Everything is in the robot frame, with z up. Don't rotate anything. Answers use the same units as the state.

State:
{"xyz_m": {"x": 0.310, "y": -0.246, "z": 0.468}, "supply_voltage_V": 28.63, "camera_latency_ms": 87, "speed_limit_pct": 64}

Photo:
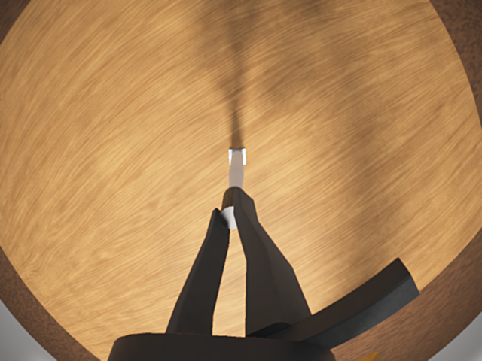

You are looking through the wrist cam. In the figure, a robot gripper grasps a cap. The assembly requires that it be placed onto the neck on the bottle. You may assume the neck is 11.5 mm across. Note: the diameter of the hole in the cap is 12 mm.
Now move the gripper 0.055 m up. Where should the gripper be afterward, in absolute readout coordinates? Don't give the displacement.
{"x": 0.310, "y": -0.246, "z": 0.523}
